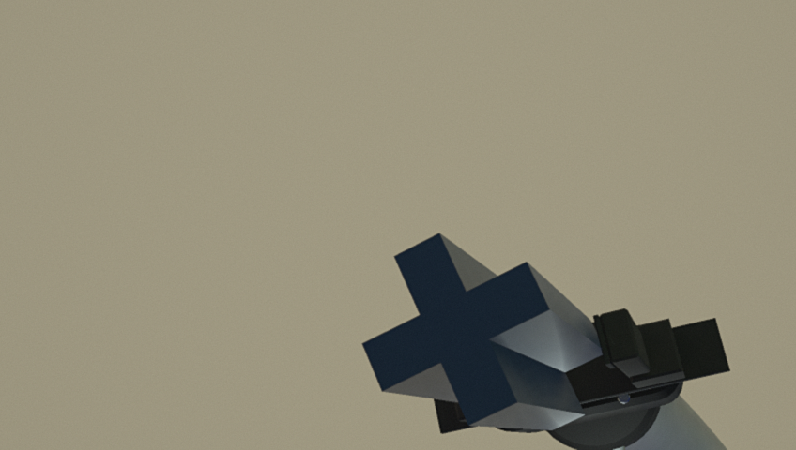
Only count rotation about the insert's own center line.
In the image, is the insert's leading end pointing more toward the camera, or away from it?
Toward
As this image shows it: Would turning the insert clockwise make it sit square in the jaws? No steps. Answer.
Yes
